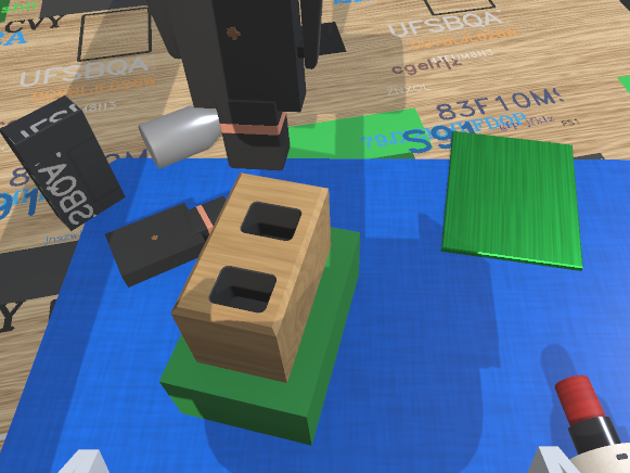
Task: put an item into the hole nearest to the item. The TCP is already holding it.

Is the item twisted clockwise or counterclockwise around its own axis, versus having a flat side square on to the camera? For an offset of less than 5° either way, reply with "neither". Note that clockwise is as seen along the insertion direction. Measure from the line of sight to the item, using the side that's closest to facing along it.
clockwise
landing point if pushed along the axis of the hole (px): (273, 230)
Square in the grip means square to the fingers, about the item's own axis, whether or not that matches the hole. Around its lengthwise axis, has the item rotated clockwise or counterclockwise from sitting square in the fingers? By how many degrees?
0°
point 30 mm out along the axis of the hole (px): (260, 159)
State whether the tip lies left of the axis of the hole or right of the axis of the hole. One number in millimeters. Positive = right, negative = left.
+0.2
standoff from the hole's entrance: 35.3 mm
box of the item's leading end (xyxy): [230, 144, 289, 170]
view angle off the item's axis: 54°
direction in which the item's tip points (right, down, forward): [0.02, 0.67, 0.74]
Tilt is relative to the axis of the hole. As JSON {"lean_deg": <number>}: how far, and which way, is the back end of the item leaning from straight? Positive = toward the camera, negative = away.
{"lean_deg": -7}
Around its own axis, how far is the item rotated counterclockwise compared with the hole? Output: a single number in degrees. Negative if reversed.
+8
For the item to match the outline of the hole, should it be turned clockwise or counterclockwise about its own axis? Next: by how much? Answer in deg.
8° clockwise
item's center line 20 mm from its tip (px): (250, 97)
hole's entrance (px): (271, 220)
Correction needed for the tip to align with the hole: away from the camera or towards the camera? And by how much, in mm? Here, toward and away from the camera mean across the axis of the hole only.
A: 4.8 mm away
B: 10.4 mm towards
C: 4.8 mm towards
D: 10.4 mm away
A
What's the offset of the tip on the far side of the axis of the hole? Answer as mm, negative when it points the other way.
-4.8
